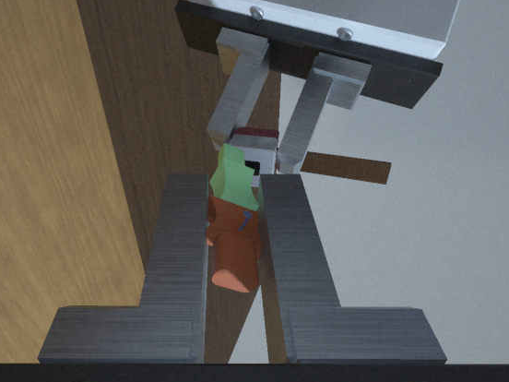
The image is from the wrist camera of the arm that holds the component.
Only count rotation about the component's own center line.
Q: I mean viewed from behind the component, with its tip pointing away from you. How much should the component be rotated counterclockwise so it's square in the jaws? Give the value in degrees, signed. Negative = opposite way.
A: 25
